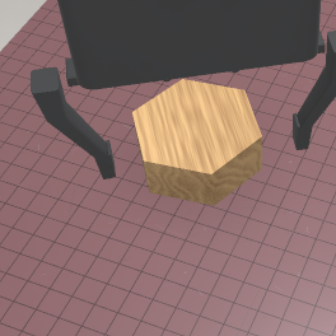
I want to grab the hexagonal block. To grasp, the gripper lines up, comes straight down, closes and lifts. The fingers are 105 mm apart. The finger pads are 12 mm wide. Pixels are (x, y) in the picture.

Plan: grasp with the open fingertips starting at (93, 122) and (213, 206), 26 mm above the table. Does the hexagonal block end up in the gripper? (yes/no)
no
